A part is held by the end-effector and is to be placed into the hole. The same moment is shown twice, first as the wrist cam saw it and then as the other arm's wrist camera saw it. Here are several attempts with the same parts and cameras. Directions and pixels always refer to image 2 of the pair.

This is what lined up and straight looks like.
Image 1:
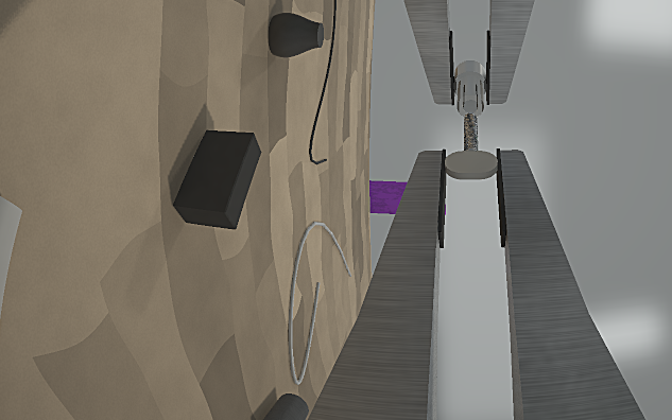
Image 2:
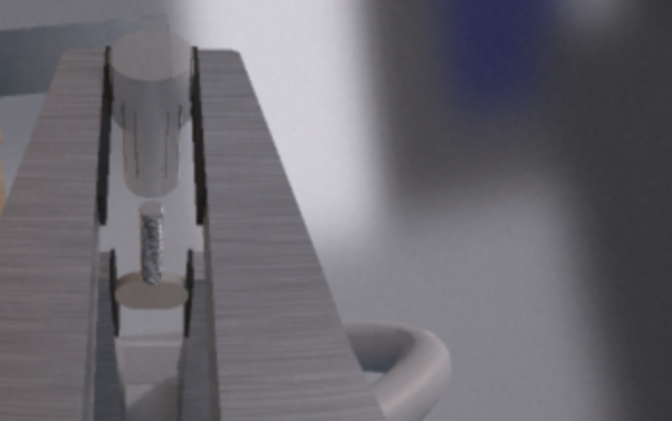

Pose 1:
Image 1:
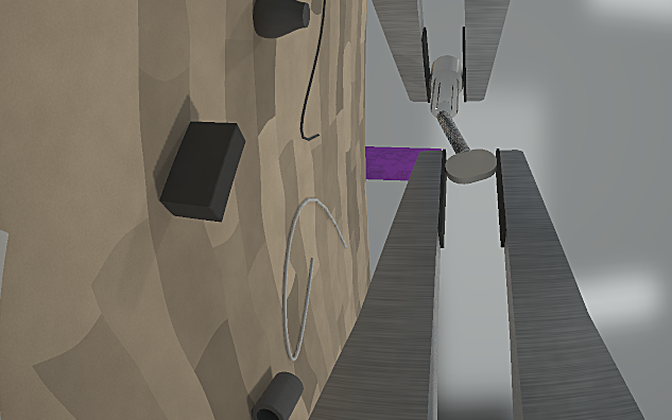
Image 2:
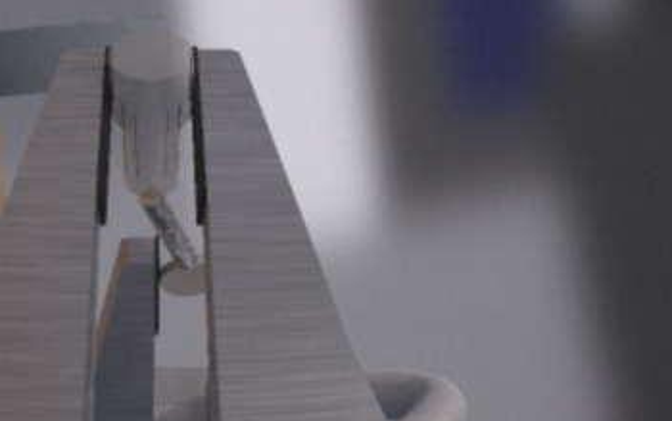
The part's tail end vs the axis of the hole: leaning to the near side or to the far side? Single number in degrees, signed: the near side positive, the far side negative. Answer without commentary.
-1
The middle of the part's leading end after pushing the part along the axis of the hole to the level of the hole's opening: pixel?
(149, 178)

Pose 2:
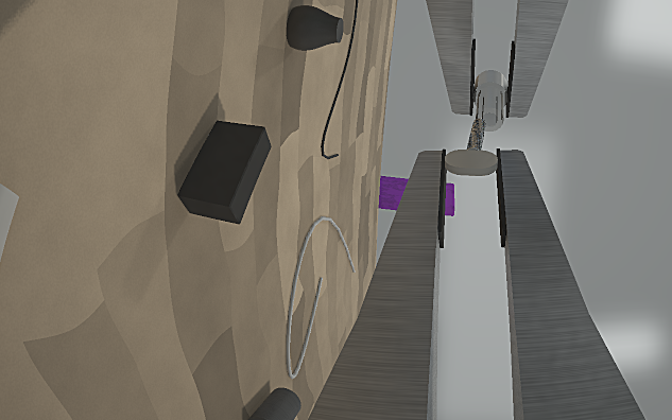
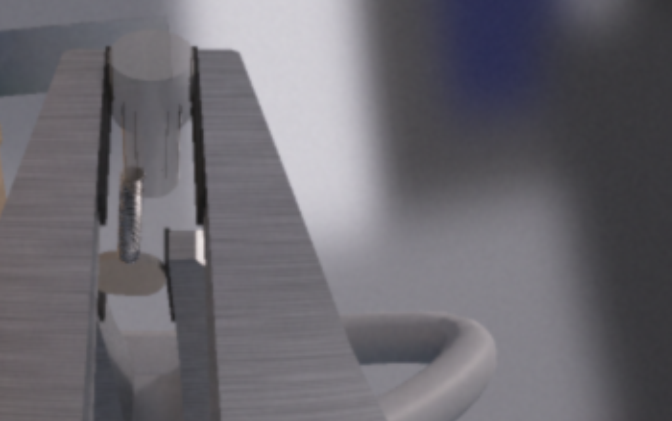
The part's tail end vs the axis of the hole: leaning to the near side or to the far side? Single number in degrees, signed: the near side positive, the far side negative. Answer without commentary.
6
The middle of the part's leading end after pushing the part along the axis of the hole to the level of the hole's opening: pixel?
(132, 171)

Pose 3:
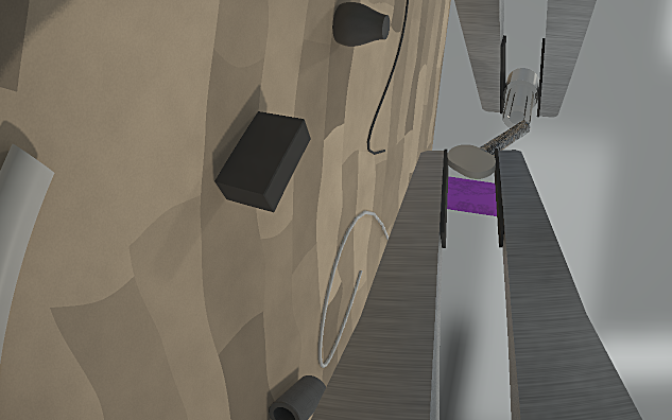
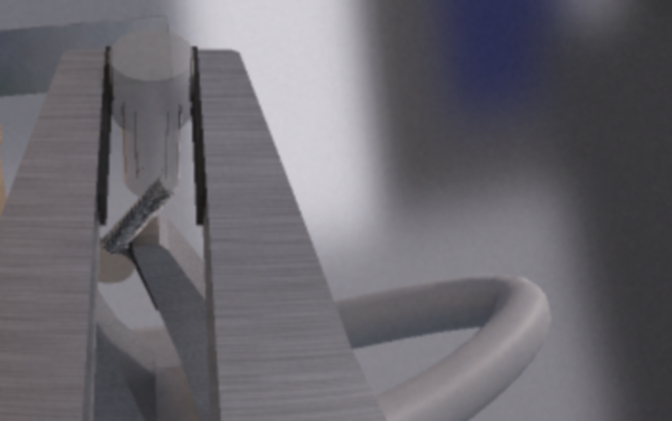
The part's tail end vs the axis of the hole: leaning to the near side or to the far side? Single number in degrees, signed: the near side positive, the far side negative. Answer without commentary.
1
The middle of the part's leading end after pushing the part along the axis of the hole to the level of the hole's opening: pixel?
(169, 172)

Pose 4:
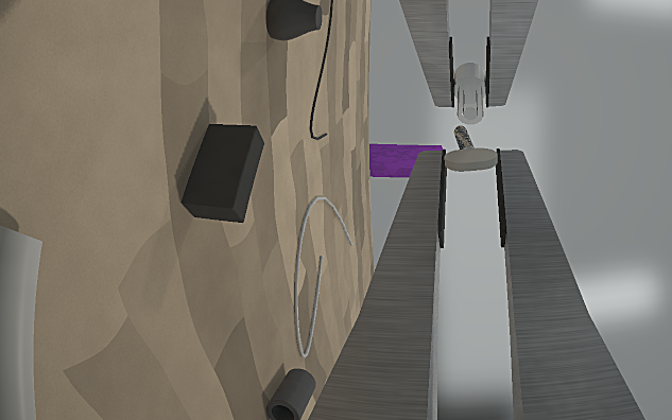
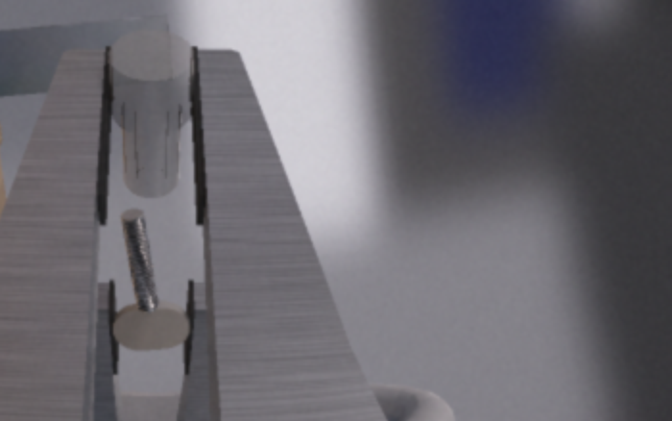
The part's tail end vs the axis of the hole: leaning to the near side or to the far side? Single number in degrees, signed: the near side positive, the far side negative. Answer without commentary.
20
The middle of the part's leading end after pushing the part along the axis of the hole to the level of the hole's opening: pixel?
(131, 177)
